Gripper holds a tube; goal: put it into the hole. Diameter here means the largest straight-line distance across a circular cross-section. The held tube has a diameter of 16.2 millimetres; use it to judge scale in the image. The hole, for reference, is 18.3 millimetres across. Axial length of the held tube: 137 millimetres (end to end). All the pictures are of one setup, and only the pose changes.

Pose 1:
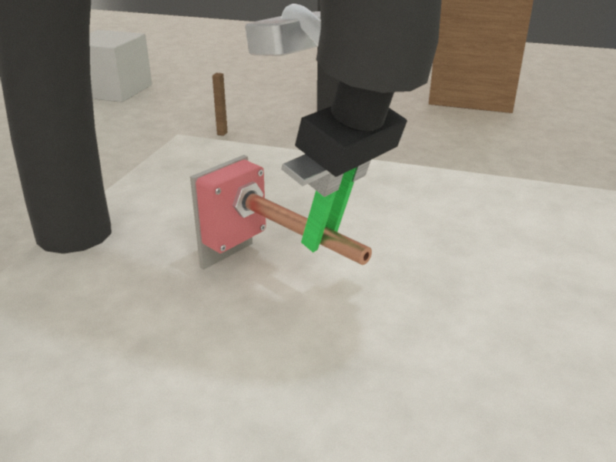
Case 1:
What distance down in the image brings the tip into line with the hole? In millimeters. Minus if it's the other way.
0.0
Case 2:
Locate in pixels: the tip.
(251, 201)
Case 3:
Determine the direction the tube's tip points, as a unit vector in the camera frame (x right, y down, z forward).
[-0.74, -0.36, 0.58]

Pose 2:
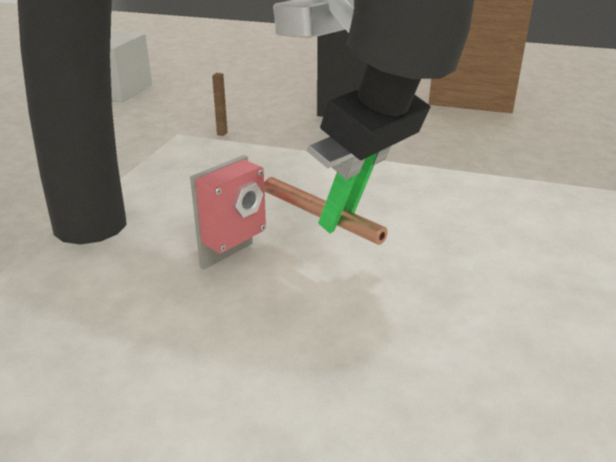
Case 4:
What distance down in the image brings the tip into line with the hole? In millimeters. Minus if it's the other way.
21.5
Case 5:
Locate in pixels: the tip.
(269, 184)
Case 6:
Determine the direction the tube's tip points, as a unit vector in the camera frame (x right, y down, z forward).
[-0.72, -0.36, 0.60]

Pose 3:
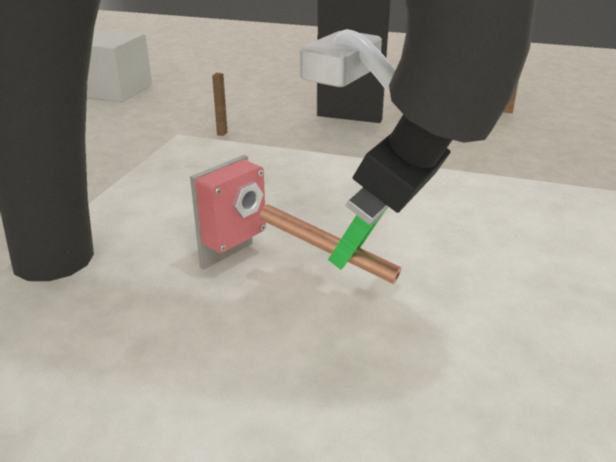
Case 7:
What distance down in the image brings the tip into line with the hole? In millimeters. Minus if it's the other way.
-3.8
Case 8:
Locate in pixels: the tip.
(264, 212)
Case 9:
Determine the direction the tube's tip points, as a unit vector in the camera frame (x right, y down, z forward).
[-0.85, -0.40, 0.34]

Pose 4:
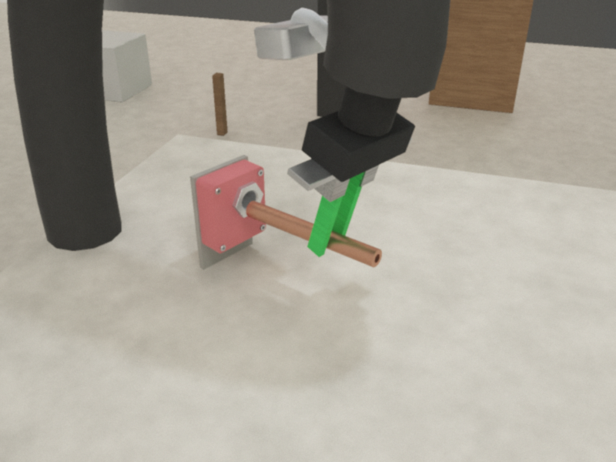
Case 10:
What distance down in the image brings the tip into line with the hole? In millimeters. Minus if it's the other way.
-6.3
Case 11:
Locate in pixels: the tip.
(251, 208)
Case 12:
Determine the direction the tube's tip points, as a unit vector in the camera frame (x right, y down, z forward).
[-0.80, -0.32, 0.51]

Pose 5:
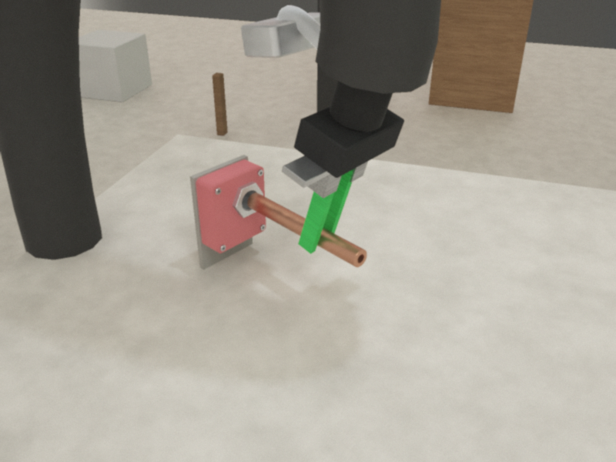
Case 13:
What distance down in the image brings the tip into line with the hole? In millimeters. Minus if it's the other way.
1.7
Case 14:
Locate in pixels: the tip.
(254, 200)
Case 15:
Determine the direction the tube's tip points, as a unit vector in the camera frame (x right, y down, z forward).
[-0.69, -0.38, 0.62]

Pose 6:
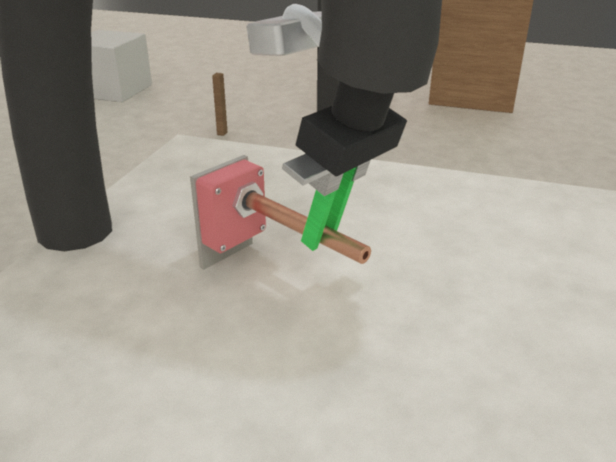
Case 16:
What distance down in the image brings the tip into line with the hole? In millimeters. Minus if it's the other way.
1.4
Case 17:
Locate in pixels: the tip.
(252, 200)
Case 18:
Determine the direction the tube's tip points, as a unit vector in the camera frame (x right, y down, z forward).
[-0.73, -0.36, 0.57]
